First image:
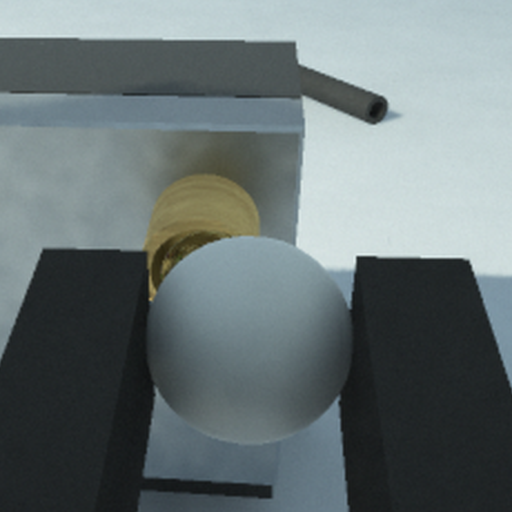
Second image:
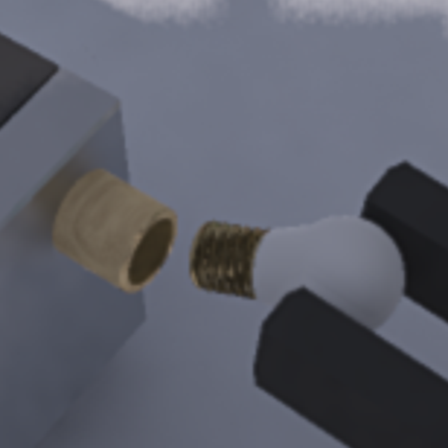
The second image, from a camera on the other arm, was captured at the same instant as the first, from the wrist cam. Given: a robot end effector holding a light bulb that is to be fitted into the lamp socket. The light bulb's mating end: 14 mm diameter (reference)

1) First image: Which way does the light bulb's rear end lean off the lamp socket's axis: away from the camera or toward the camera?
toward
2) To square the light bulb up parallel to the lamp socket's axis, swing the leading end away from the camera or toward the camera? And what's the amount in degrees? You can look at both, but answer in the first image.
toward, 17 degrees
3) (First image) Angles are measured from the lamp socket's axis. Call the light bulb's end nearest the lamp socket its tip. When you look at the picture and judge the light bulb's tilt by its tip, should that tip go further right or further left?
The tip should go further right.
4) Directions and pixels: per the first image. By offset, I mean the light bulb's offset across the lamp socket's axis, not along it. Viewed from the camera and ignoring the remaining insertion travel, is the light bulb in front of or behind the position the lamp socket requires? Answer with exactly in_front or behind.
in_front
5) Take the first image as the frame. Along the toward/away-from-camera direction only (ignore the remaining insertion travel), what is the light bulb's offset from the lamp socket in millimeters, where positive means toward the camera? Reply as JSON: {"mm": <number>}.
{"mm": 6.5}
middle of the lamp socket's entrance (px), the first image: (198, 273)
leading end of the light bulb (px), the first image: (206, 276)
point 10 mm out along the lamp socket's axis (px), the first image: (193, 306)
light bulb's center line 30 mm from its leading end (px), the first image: (250, 343)
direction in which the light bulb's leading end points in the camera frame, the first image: [-0.10, -0.27, 0.96]
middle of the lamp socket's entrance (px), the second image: (151, 252)
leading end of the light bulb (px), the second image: (204, 255)
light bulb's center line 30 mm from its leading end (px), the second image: (348, 279)
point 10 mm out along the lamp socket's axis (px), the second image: (191, 275)
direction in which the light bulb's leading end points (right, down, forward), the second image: [-0.88, -0.22, 0.43]
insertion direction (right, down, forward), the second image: [-0.81, -0.52, 0.29]
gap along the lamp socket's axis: 12.0 mm
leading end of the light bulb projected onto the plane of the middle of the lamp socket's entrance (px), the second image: (155, 226)
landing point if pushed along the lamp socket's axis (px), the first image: (211, 238)
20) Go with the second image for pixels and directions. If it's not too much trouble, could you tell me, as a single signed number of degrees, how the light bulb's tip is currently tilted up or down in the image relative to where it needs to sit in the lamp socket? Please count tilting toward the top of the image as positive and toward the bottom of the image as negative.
-18°
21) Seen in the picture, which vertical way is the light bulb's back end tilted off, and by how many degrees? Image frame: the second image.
Up, 18°
